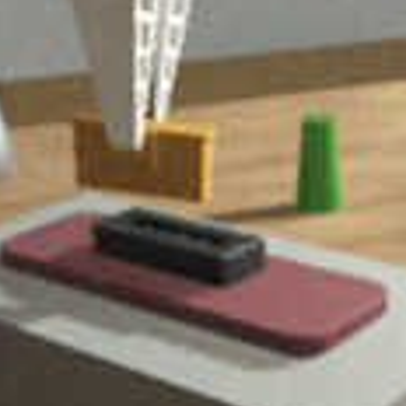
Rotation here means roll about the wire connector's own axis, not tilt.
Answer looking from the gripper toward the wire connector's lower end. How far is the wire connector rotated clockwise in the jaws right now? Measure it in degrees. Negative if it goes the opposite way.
-1
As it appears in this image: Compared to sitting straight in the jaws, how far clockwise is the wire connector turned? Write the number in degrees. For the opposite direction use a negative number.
-1
